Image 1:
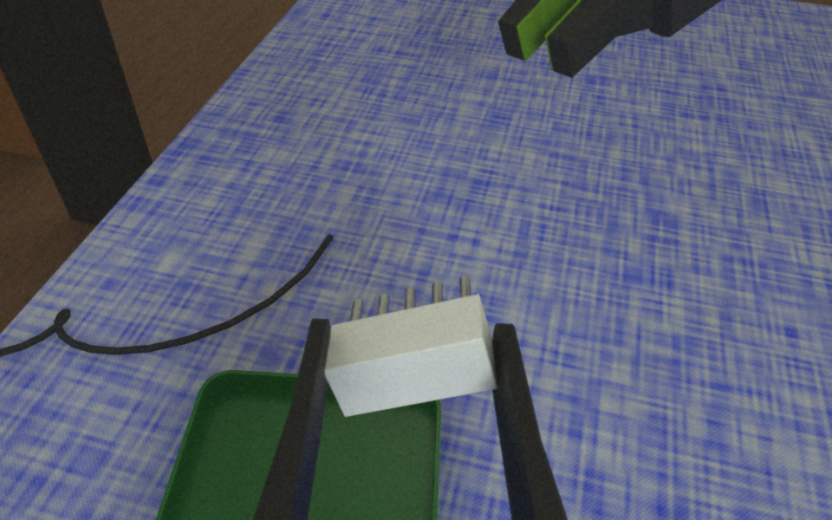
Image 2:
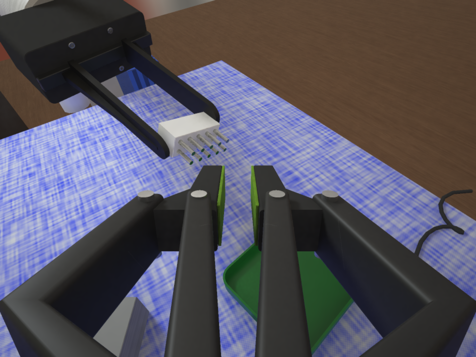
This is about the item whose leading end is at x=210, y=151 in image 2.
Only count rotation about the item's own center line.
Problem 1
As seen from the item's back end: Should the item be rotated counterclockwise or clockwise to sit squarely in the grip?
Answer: clockwise

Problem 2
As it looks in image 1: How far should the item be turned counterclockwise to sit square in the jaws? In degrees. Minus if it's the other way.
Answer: -18.2

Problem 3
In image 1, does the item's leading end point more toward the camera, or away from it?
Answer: away
